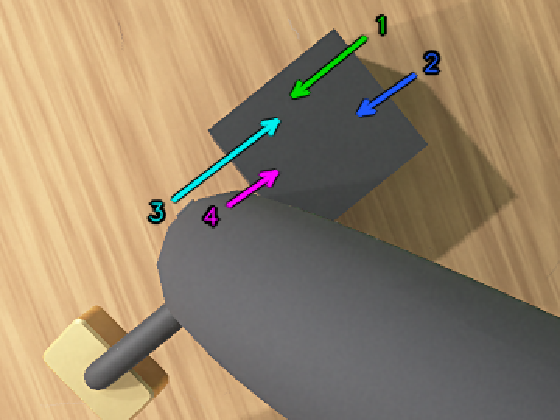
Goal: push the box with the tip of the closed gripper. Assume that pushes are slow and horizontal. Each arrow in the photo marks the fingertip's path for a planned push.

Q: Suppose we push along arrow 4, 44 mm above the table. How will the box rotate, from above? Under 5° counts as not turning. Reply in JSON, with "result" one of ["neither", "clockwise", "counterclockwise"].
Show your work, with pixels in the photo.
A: The push goes from (229, 205) to (275, 172).
In the photo, it goes mostly right.
The center of mass is at (316, 142). Projected to the push's height, it's at (317, 138).
The push's line passes through the center of mass.
Pushing right, through the center of mass, slides it with almost no turn.
Answer: {"result": "neither"}
